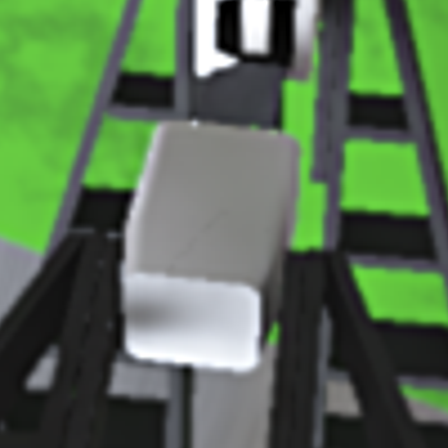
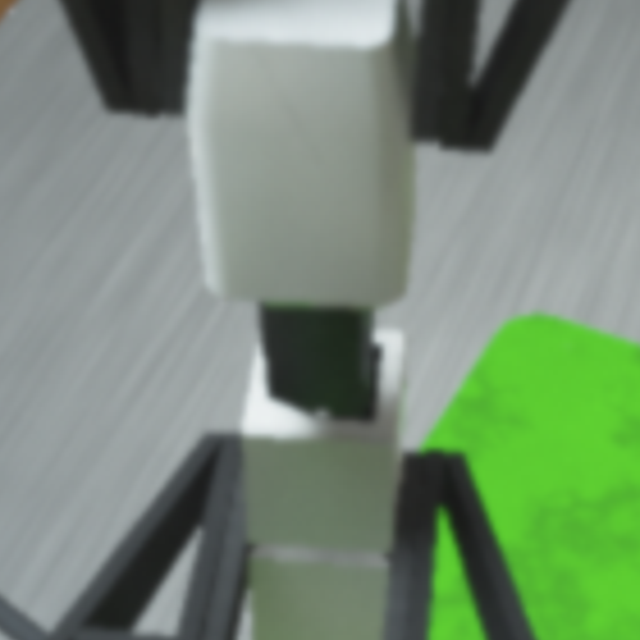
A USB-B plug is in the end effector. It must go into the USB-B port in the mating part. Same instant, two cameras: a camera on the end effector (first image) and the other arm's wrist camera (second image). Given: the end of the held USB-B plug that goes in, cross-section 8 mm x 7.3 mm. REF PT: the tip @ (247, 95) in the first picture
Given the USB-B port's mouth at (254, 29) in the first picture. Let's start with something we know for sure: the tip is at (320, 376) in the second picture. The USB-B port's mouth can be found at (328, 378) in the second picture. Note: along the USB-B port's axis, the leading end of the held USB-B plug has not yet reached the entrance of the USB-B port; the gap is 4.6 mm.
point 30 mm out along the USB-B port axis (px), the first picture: (218, 225)
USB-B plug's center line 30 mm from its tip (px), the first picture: (196, 303)
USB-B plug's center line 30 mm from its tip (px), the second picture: (302, 27)
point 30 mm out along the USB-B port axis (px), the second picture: (330, 46)
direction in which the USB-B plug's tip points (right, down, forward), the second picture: [-0.04, 0.67, 0.74]
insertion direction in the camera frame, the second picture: [-0.07, 0.68, 0.73]
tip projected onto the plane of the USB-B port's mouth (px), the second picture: (320, 420)
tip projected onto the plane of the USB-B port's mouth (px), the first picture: (252, 68)
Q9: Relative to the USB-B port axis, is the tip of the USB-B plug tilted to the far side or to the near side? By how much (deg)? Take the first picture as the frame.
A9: near side, 1°
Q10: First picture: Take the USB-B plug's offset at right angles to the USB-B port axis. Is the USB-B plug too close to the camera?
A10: No.
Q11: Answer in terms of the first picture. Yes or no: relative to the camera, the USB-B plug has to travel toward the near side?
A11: Yes
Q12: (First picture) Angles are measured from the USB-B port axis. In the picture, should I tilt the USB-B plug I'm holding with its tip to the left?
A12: Yes
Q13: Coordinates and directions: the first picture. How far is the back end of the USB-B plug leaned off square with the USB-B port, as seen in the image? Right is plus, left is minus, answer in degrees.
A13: -2°
